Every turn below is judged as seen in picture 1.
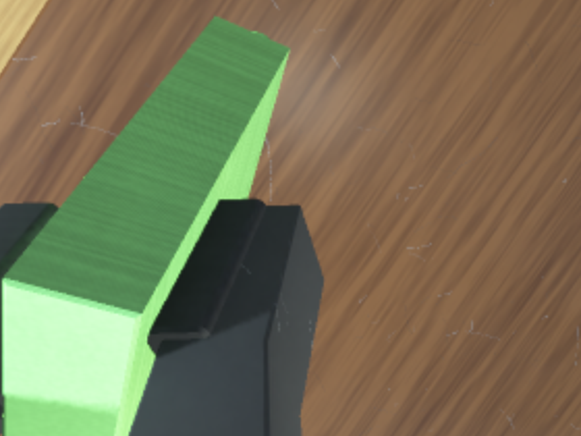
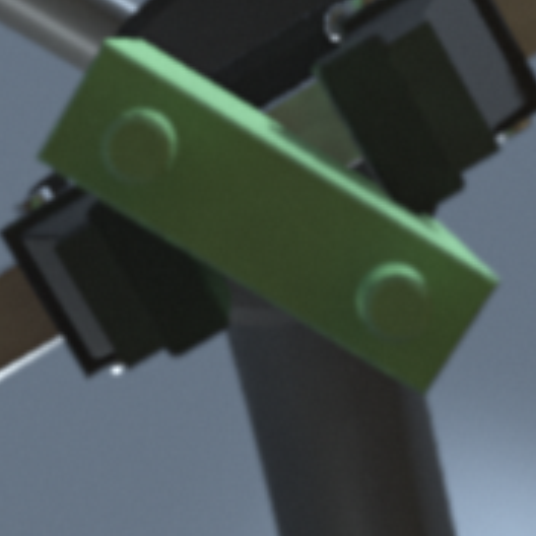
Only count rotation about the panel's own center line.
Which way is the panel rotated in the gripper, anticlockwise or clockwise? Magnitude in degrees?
27.8° clockwise
